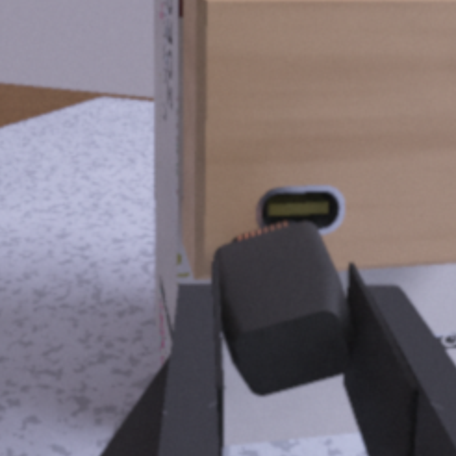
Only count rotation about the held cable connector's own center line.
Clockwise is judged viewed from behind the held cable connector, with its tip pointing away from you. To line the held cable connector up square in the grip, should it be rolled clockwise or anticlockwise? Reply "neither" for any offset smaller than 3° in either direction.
clockwise
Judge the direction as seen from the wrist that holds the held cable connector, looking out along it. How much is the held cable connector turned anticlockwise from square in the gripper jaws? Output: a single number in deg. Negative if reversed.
17.4
